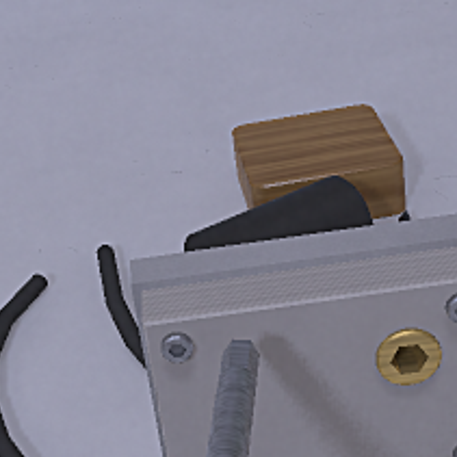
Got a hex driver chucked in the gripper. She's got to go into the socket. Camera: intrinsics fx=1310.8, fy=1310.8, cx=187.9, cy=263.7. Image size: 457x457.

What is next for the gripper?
Tilt the hex driver's tail end 7° right and 6° away from the camera, pivoting on its tip. Roll it 8° counterclockwise, as seen from its tail end. Move the hex driver 28.4 mm right and 18.3 mm away from the camera. Then push it straight in.
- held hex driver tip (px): (241, 352)
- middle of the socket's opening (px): (409, 359)
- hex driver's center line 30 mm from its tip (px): (227, 451)
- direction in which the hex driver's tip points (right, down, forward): [0.10, -0.43, 0.90]
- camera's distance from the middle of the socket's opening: 24.4 cm
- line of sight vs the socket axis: 36°
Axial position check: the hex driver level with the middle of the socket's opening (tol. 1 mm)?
no
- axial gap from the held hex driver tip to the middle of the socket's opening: 12.4 mm
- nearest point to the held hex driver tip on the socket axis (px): (422, 399)
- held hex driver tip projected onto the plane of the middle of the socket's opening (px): (235, 314)
